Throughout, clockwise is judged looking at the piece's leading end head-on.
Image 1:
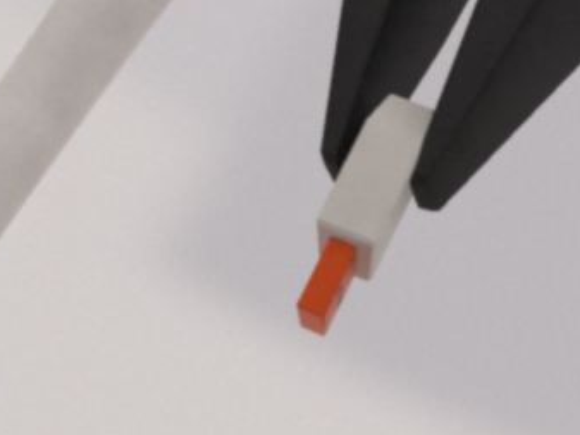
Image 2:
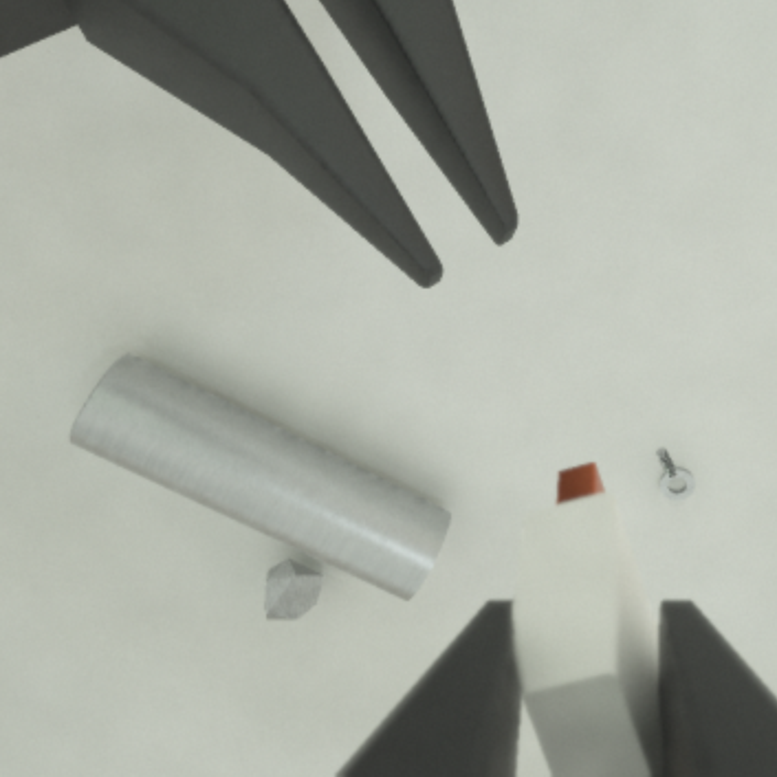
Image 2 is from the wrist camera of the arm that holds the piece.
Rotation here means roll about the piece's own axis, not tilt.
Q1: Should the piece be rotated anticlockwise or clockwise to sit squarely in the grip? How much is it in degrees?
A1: 17° anticlockwise
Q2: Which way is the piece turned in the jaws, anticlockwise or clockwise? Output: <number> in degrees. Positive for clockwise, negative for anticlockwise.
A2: 17
